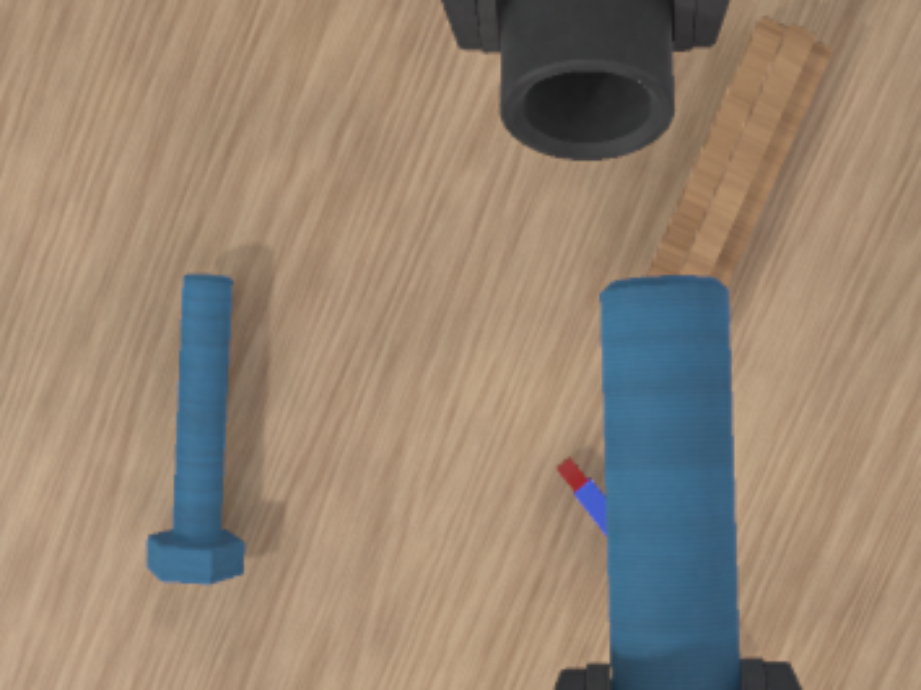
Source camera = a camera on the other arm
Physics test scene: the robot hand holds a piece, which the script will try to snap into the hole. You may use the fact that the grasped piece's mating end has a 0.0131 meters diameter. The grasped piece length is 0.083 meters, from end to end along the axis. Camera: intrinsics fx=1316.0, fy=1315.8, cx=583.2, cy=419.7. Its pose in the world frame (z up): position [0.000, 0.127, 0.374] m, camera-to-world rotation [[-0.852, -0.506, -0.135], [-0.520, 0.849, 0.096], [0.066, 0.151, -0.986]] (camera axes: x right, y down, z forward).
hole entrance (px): [587, 115]
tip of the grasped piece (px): [663, 282]
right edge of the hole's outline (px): [652, 113]
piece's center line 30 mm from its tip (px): [672, 578]
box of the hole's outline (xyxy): [522, 77, 652, 150]
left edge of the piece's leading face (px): [609, 283]
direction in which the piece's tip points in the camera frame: [-0.03, -1.00, 0.01]
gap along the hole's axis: 21.7 mm
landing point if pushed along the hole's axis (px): [658, 99]
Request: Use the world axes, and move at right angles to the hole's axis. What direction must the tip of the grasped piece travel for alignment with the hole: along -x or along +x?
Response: +x
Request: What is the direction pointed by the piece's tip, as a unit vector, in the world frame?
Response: [0.53, -0.83, -0.17]
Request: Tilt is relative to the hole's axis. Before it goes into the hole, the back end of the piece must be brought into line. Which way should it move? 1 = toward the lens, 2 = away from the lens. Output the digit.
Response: 1
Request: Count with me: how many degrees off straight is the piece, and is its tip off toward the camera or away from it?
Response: 20 degrees, toward the camera.
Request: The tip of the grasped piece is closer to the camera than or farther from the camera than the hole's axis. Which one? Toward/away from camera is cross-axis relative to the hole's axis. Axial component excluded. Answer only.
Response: closer
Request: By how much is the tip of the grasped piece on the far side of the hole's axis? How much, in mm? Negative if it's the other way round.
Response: -2.6
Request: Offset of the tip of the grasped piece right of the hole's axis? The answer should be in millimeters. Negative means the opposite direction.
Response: 7.7
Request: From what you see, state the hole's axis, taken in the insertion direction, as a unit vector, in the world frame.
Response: [0.43, -0.76, -0.49]
